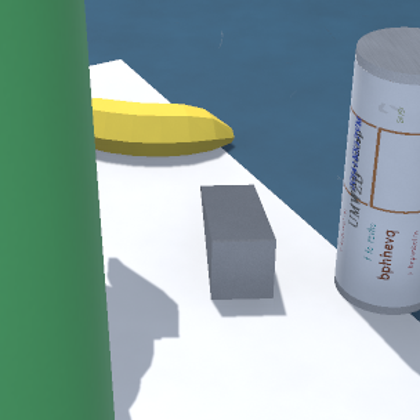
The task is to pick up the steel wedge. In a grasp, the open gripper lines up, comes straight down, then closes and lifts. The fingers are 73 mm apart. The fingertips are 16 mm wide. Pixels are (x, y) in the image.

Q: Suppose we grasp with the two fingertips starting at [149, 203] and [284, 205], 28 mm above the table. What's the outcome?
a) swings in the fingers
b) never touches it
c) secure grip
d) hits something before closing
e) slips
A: b
